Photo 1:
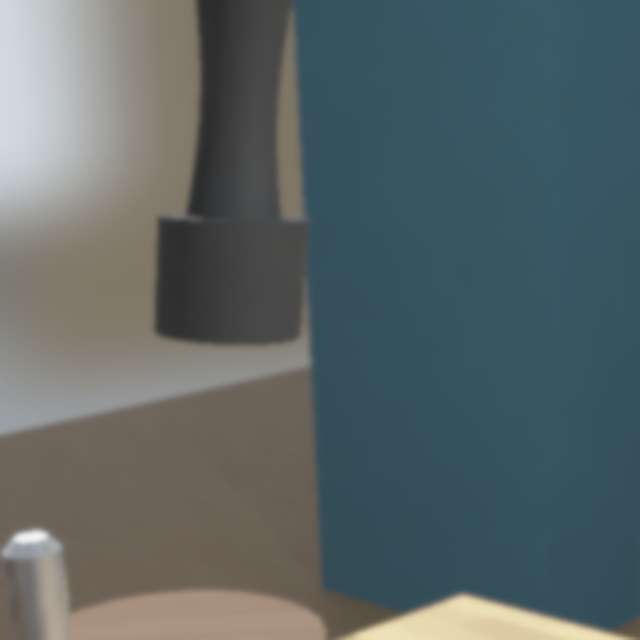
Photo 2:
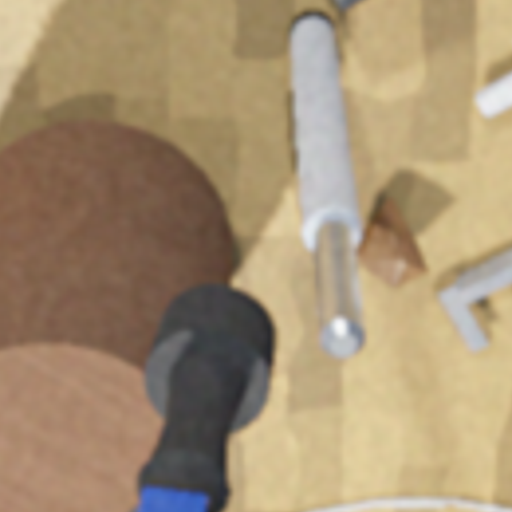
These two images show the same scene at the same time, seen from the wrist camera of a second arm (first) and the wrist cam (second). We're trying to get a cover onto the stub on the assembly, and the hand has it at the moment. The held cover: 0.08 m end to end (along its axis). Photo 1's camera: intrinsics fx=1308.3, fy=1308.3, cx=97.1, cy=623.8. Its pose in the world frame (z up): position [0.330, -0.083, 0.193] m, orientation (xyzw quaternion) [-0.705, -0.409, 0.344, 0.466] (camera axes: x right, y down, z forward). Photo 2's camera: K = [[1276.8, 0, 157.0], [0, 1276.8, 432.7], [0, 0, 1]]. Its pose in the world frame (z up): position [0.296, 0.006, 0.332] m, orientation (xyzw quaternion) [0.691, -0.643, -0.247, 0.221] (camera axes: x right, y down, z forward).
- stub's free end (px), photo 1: (30, 537)
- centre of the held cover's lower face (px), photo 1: (227, 334)
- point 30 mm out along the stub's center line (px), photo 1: (1, 310)
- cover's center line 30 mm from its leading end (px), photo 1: (240, 72)
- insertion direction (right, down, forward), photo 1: [0.10, 0.94, 0.33]
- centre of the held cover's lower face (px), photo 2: (218, 336)
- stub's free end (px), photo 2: (344, 345)
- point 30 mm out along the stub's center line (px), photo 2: (355, 454)
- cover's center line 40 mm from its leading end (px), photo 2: (182, 493)
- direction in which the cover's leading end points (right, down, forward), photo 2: [0.15, -0.56, 0.82]
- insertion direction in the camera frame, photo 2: [0.06, -0.62, 0.78]
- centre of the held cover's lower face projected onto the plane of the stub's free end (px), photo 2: (220, 252)
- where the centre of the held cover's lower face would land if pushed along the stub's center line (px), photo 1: (240, 526)
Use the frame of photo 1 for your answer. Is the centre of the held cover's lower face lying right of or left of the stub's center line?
right
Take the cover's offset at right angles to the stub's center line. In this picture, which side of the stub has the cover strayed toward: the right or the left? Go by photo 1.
It has strayed toward the right.
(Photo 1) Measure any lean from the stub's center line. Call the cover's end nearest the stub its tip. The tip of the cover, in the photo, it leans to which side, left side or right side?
left
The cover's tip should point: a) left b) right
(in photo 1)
b
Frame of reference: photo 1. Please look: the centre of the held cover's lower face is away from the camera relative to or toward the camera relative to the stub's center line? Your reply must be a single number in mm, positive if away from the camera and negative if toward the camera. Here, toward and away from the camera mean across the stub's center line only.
-5.1
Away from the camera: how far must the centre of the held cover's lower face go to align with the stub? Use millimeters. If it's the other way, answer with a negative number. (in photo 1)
5.1
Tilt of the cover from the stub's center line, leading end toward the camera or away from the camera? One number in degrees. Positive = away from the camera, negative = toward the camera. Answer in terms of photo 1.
1.2
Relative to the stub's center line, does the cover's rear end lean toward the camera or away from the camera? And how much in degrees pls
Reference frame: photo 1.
toward, 1.2°
